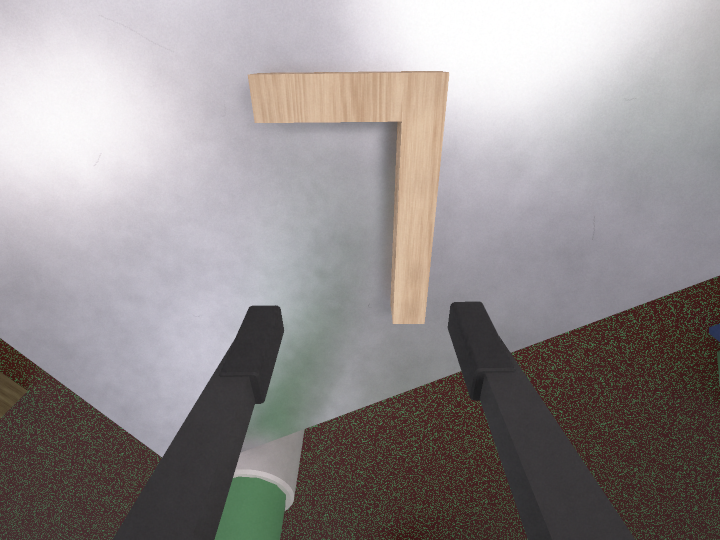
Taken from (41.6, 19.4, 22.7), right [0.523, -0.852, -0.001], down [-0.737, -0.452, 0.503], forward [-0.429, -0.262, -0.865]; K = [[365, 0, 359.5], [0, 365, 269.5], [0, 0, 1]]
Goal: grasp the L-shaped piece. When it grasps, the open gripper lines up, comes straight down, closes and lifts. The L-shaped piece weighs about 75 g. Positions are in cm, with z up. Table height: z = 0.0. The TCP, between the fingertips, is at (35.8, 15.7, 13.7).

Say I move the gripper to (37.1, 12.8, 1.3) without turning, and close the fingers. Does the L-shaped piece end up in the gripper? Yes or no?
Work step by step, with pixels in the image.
Open fingertips: (372, 197) and (456, 195)
Their height above the table: 1.3 cm
Way in: clear.
The fingers overlap it by 1.1 cm from their tips.
Width at the pads: 2.1 cm
Once gripped, the pads press on it head-on.
Weight: about 75 g
Center of mass: (388, 178), 1.9 cm horizontally from the middle of where it's gripped
The pads can hold that.
Answer: Yes
